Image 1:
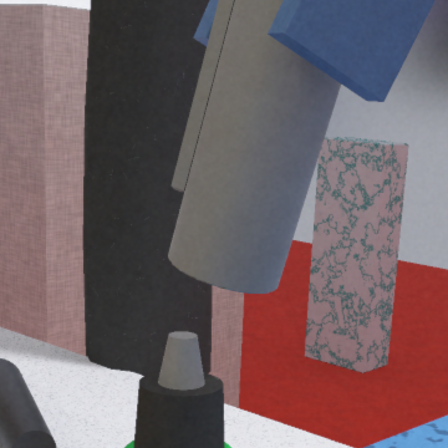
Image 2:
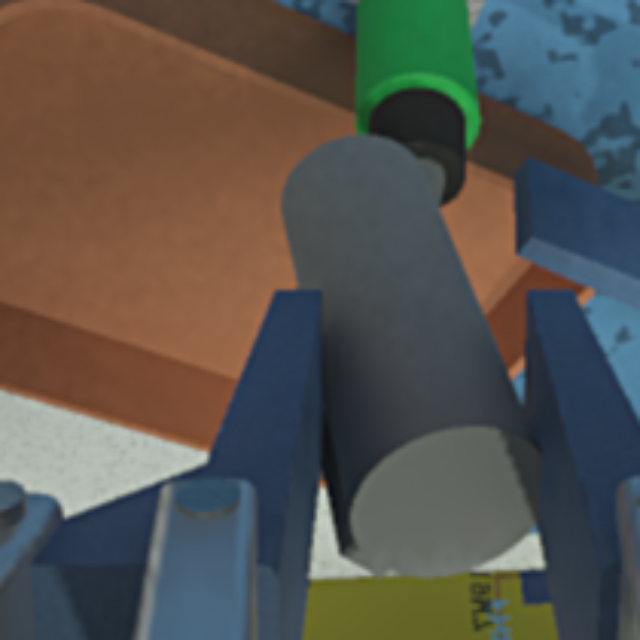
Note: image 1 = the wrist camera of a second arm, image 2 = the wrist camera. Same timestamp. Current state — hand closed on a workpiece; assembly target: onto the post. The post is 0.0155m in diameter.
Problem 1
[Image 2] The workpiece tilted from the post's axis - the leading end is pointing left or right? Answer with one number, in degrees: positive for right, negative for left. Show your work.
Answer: Leading end at (354, 198)
50 mm back along its center line: (440, 467)
If it were straight, that would be at (347, 527)
The difference has a component of 93.1 px right
At about 9.87 px/mm, that's 93.1 / 9.87 = 9.4 mm
Its back end leans asin(9.4 / 50) = 11° that way, so its leading end points left
Answer: -11
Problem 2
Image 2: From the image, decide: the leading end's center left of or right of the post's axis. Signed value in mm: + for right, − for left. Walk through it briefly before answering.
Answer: Leading end at (354, 198), post at (420, 215)
Gap along the axis ≈ 8.3 mm
Pushed straight on, it lands at (355, 157)
Its miss has a component of 64.7 px left
Scale that way ≈ 7.08 px/mm
Offset = 64.7 / 7.08 = 9.1 mm
Answer: -9.1
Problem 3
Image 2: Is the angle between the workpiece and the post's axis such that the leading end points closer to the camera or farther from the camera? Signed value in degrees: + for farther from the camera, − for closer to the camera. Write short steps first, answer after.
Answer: If it were straight, the workpiece would be seen about 43° from end-on
It's seen about 34° from end-on
Its back end leans 43 - 34 = 9° closer to the camera, so its leading end points farther from the camera
Answer: 9
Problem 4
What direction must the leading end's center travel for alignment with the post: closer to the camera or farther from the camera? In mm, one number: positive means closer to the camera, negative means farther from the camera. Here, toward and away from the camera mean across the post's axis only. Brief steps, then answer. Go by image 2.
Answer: Image 2: leading end at (354, 198), post at (420, 215)
Image 1: leading end at (223, 271), post at (182, 335)
Let g be the gap along the axis, d the offset away from image 2's camera, and s the offset to the right in image 2
s ≈ -9.1 mm
In image 2 it looks -2.6 mm out along the axis: 0.69 g + 0.73 d + 0.03 s = -2.6
In image 1 it looks 11.4 mm out along the axis: 0.97 g - 0.1 d - 0.24 s = 11.4
Solving: g = 8.4 mm, d = -11.1 mm
Answer: -11.1
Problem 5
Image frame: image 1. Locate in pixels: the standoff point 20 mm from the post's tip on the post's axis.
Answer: (186, 212)
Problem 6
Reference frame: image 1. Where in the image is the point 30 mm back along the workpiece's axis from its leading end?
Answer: (272, 101)
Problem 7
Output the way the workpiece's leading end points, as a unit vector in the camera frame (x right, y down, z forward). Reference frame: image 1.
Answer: [-0.29, 0.88, 0.37]
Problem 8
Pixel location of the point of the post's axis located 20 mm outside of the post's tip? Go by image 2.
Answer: (424, 319)
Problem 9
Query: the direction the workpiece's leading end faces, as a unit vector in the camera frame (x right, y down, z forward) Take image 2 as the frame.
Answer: [-0.22, -0.51, 0.83]
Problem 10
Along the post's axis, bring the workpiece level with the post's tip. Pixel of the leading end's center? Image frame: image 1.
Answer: (221, 317)
